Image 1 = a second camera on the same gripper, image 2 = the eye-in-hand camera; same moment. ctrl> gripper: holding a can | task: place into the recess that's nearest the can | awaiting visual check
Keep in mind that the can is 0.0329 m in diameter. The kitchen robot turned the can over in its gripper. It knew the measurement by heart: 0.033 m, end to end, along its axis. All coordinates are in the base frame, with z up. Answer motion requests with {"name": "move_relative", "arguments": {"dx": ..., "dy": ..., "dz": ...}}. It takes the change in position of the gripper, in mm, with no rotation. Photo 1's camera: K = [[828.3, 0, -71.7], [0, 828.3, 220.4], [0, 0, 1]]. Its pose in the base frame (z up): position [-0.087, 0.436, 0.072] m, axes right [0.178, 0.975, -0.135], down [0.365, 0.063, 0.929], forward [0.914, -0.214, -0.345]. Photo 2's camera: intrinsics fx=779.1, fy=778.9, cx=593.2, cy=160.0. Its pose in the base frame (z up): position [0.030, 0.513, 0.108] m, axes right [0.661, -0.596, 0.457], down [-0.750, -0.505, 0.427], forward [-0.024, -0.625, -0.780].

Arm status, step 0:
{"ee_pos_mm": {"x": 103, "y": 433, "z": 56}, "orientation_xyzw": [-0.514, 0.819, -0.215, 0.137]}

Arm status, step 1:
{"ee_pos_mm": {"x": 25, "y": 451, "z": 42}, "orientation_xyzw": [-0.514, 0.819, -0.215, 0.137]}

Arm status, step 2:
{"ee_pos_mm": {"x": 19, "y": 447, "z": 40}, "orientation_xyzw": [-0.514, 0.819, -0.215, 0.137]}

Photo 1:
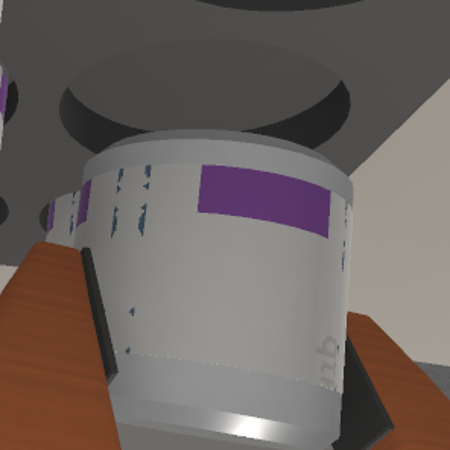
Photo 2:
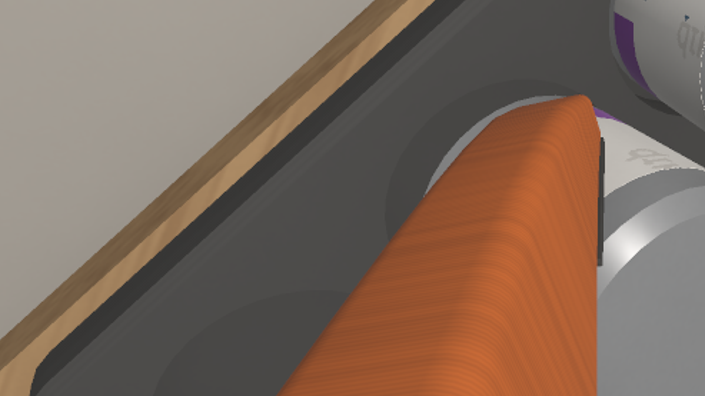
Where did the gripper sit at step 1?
{"x": 25, "y": 451, "z": 42}

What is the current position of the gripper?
{"x": 19, "y": 447, "z": 40}

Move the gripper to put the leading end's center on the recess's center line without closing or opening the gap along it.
{"name": "move_relative", "arguments": {"dx": -1, "dy": -2, "dz": 0}}
